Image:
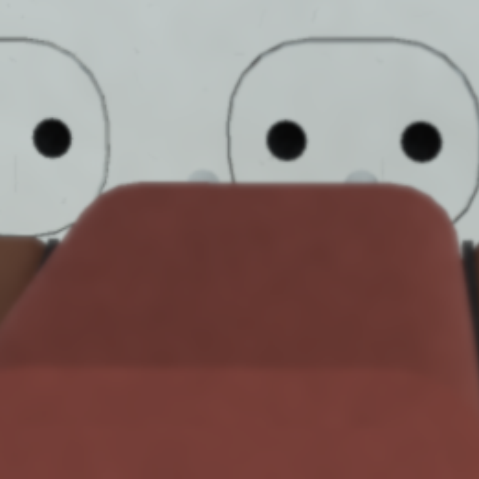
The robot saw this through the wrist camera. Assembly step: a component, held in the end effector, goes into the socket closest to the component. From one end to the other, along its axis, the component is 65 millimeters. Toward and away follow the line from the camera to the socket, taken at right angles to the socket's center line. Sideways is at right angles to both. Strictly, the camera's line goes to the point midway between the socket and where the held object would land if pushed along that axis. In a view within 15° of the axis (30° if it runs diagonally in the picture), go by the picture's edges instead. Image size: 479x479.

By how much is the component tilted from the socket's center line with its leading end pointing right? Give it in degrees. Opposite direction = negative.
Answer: -6
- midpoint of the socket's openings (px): [353, 141]
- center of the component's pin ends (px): [282, 186]
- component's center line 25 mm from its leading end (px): [261, 267]
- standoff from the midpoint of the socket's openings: 24.2 mm
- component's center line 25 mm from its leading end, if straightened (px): [234, 264]
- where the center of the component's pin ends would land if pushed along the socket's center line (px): [315, 132]
